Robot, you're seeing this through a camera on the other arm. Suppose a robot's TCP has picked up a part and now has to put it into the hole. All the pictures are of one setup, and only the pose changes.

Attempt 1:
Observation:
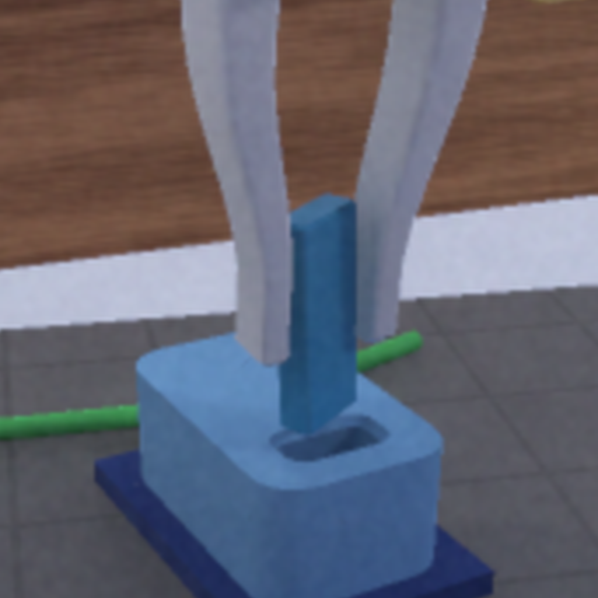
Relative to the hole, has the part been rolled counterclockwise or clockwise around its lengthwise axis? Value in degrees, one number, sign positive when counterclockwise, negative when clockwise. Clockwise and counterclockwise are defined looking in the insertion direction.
26
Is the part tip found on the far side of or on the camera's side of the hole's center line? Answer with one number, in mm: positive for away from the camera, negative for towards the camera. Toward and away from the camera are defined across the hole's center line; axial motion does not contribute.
1
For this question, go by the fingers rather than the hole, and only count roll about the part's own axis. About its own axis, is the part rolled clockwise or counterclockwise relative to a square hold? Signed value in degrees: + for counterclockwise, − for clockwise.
26
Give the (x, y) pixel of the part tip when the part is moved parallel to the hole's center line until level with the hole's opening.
[318, 435]
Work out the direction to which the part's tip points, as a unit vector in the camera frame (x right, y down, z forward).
[0.03, 0.84, 0.54]

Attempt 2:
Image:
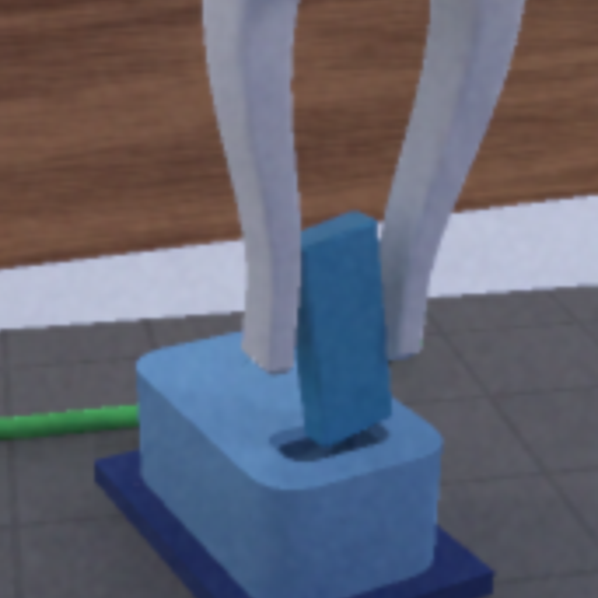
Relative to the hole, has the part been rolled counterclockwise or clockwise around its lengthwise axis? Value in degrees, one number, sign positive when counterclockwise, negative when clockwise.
6
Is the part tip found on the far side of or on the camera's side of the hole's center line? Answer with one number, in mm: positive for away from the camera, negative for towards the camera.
2
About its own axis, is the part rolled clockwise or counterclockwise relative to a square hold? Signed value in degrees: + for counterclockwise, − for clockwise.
8
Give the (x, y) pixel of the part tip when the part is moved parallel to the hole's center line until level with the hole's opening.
[349, 434]
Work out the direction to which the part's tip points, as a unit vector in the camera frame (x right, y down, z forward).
[0.12, 0.81, 0.57]

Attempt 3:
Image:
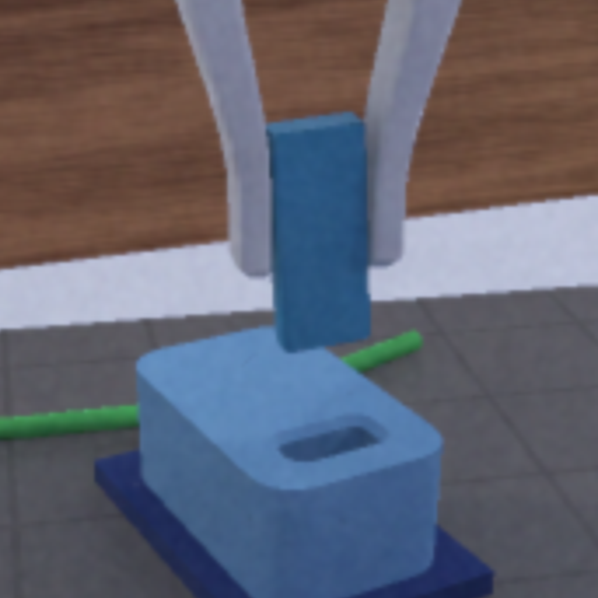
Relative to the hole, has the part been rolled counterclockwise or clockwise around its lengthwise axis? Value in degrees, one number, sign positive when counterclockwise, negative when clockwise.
-14
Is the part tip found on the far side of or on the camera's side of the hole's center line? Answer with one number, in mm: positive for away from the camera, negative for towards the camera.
2
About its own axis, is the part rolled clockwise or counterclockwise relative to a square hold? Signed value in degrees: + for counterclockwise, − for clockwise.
3
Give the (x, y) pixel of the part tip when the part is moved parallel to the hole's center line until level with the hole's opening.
[321, 431]
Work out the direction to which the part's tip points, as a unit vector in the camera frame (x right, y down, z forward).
[0.06, 0.83, 0.56]

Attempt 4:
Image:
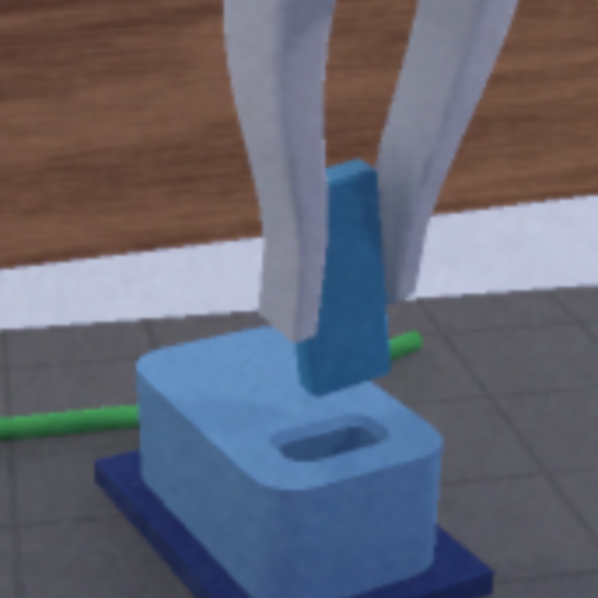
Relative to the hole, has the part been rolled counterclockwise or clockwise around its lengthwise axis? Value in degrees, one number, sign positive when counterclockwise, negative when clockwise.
-5
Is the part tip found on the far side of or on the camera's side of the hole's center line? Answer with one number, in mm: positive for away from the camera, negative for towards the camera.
4
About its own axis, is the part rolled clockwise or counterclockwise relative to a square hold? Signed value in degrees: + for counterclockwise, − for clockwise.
-12
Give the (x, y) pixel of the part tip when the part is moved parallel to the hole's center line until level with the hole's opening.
[344, 428]
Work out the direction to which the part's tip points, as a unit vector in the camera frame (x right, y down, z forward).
[0.11, 0.81, 0.58]

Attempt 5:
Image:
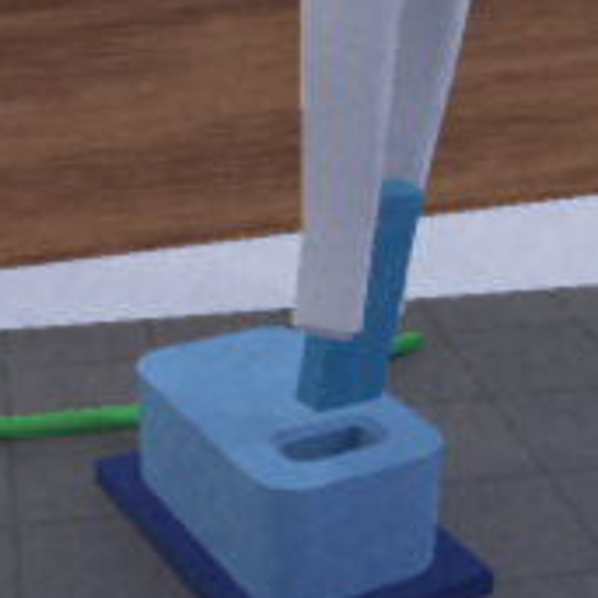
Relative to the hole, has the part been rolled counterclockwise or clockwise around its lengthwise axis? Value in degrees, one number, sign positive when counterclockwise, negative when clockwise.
10
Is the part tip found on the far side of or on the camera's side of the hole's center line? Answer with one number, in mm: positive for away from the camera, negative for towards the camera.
-2
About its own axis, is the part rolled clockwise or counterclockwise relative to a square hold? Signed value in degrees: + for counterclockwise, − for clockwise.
-27
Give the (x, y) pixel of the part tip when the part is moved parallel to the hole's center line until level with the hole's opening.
[337, 442]
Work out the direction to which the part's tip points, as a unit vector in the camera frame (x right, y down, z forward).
[-0.14, 0.86, 0.50]

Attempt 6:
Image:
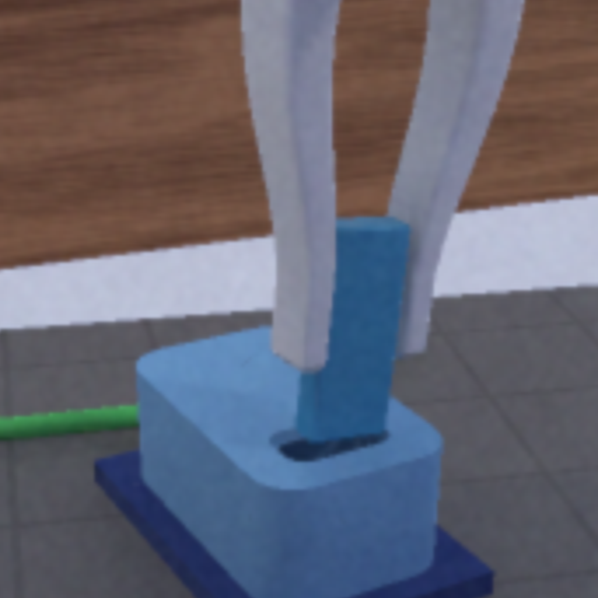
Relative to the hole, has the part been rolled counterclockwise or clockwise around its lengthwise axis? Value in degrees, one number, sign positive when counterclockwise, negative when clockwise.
-2
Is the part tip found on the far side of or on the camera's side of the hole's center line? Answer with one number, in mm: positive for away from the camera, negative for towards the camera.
0
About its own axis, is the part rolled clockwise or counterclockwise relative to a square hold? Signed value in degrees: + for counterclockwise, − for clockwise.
-6
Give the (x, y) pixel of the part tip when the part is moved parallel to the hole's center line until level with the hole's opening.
[339, 438]
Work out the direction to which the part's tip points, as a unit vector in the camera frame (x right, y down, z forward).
[-0.08, 0.90, 0.43]

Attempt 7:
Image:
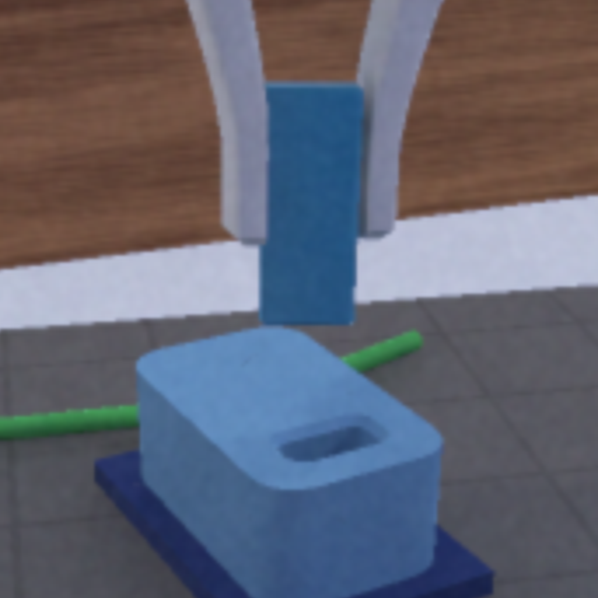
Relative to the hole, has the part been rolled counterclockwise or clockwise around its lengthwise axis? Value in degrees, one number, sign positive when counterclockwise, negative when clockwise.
-27
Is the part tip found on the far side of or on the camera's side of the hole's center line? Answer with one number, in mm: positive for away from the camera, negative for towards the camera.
-4
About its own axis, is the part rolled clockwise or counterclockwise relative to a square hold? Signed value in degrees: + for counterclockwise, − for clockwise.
-14
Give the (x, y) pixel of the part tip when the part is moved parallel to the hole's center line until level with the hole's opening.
[304, 444]
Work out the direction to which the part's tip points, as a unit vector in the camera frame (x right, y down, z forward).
[-0.01, 0.90, 0.43]

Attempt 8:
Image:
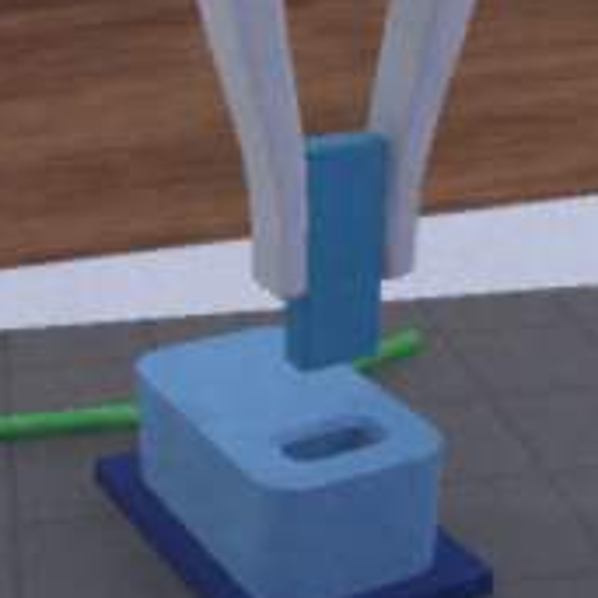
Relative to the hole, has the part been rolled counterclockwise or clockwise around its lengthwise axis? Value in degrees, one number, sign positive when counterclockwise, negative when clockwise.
0
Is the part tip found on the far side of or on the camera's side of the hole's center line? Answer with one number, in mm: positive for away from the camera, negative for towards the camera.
0
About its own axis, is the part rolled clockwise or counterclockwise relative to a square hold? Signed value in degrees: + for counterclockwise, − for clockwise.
0
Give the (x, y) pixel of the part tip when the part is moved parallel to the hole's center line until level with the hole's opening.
[329, 437]
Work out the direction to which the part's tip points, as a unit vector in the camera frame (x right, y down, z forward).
[0.00, 0.85, 0.53]
